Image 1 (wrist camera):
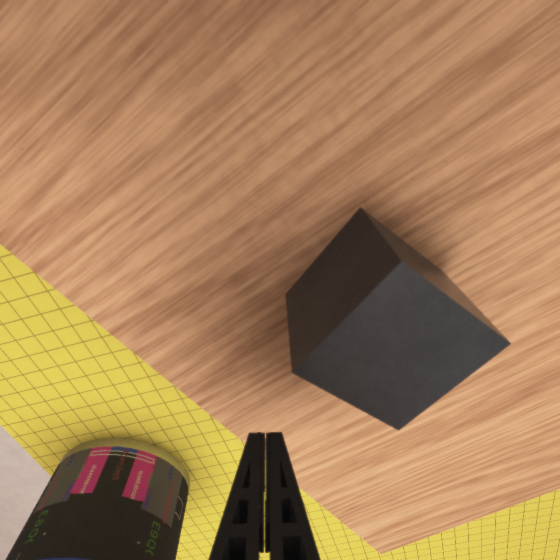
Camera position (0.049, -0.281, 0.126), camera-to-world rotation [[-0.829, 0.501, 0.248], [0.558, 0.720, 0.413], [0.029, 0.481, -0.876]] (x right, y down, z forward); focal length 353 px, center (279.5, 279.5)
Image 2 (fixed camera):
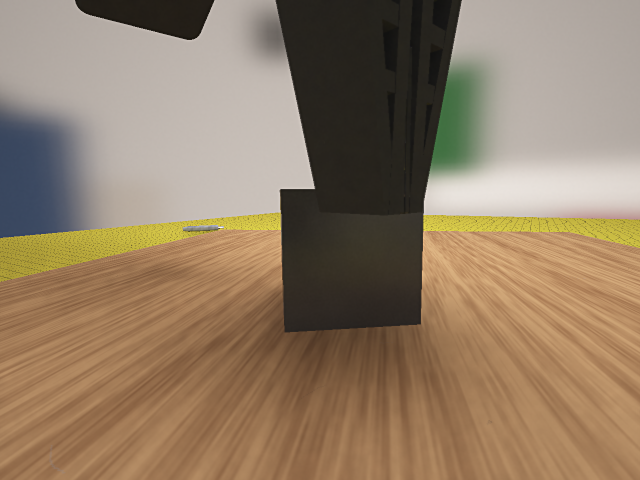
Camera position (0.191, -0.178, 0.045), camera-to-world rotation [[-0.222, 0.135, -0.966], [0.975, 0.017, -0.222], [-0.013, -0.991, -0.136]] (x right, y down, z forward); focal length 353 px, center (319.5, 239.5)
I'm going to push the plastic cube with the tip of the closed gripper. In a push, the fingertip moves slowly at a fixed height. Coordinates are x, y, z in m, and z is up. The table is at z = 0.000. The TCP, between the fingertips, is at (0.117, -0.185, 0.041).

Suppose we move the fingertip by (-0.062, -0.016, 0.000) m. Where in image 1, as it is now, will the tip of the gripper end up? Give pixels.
(398, 344)

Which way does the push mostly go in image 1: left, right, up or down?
right

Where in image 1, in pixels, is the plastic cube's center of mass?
(378, 314)

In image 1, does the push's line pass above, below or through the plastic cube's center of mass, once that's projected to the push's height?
Through it

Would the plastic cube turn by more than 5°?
No.
